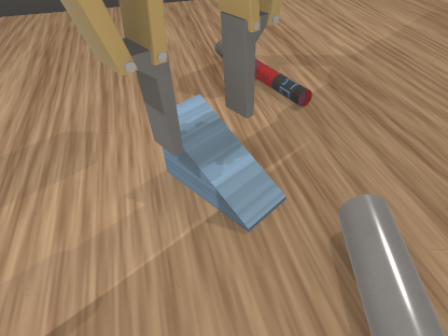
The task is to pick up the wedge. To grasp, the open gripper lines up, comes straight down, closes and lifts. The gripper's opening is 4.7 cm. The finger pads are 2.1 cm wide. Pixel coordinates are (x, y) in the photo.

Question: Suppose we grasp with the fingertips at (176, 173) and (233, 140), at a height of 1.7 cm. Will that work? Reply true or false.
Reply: true
